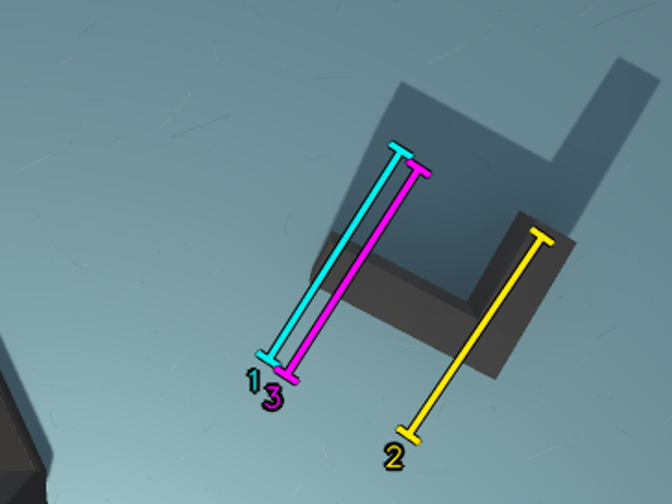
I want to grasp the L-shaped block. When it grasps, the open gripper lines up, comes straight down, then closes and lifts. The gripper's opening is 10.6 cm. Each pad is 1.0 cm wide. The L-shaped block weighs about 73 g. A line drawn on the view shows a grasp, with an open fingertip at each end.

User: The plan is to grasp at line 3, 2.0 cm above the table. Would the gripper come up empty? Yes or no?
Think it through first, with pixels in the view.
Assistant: Open fingertips: (286, 375) and (418, 168)
Way in: clear.
The fingers overlap it by 1.1 cm from their tips.
Width at the pads: 1.9 cm
Once gripped, the pads press on it head-on.
Weight: about 73 g
Center of mass: (448, 292), 4.3 cm horizontally from the middle of where it's gripped
The pads can hold that.
Answer: No
